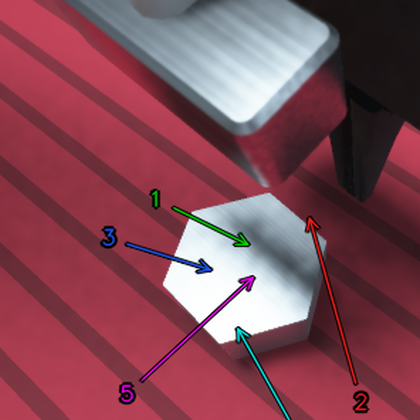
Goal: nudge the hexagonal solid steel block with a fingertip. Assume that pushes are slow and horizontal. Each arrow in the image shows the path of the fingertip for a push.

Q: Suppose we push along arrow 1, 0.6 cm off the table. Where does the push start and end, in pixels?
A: From [173, 207] to [247, 244]

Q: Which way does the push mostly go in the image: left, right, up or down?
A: right

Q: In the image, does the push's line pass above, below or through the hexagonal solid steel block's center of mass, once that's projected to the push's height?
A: Above it

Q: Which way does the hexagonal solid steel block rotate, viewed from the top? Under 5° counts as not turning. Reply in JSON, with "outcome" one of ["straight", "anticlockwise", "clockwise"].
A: {"outcome": "clockwise"}
